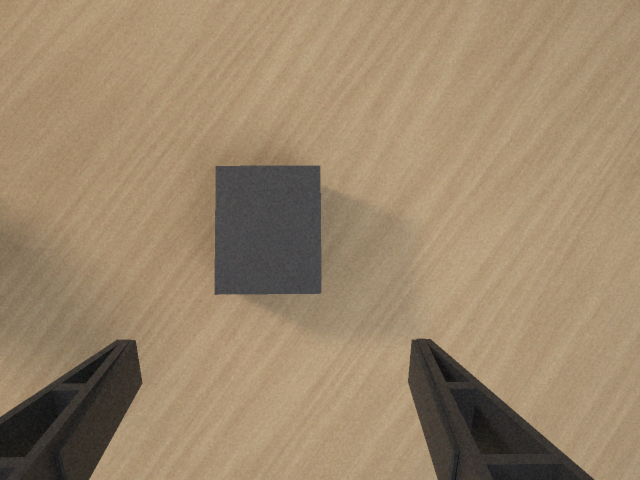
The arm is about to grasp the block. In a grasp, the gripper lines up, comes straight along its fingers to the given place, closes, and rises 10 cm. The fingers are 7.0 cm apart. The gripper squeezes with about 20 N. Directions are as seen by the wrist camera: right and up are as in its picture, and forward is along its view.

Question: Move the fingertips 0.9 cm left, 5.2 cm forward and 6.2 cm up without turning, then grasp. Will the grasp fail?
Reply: No

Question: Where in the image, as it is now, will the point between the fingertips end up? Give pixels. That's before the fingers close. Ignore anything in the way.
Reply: [265, 158]

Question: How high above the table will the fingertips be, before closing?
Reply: 3.2 cm

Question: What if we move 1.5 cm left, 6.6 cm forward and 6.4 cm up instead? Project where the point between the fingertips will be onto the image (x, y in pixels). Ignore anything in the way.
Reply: [254, 160]

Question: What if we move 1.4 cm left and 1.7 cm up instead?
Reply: [220, 293]

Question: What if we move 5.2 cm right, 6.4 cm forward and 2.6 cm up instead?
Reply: [421, 253]

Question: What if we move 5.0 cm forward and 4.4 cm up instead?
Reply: [288, 205]

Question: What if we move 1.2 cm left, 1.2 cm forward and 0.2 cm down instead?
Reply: [236, 357]

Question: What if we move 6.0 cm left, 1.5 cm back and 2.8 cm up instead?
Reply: [4, 257]

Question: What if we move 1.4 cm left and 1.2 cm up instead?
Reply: [222, 314]

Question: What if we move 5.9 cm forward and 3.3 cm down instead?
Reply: [290, 404]
